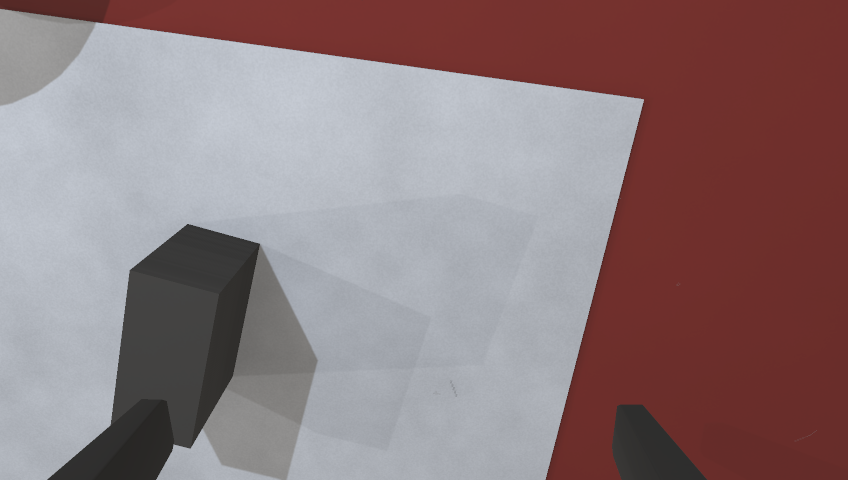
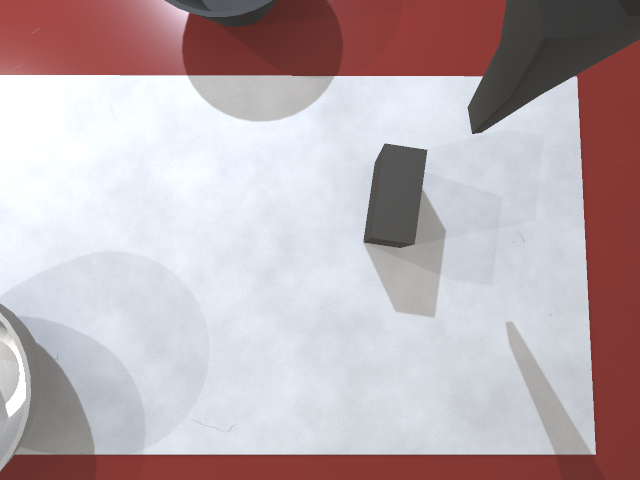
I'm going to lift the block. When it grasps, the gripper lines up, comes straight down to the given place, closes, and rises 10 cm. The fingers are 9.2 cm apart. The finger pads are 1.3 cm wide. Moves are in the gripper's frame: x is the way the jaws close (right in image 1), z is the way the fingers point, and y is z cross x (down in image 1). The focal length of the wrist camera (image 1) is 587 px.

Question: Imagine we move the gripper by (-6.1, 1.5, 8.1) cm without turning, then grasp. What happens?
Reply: It's held firmly, and lifts cleanly.

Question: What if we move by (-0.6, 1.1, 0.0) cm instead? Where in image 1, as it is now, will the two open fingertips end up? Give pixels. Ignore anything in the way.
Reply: (149, 465) and (578, 470)

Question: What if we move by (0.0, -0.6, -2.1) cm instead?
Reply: (112, 468) and (652, 475)

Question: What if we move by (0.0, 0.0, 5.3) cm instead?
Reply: (248, 306) and (563, 308)

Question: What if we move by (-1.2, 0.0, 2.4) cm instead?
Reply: (164, 360) and (538, 363)
